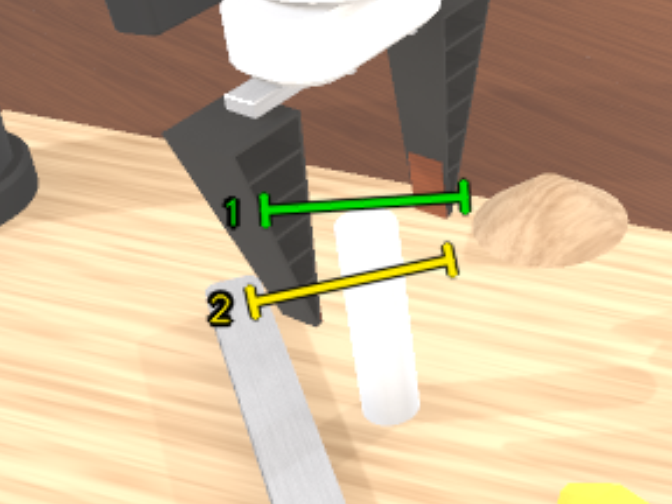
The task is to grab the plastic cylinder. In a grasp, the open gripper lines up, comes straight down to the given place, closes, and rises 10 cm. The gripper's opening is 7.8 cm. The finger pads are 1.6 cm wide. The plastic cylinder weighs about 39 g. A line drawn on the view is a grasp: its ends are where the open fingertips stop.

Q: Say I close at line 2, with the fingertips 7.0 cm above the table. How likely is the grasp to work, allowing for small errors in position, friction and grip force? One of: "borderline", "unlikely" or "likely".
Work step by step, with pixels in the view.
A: Open fingertips: (252, 302) and (450, 259)
Way in: clear.
The fingers overlap it by 2.3 cm from their tips.
Width at the pads: 2.6 cm
Once gripped, the pads press on it head-on.
Weight: about 39 g
Center of mass: (379, 319), 0.3 cm horizontally from the middle of where it's gripped
The pads can hold that.
Answer: likely
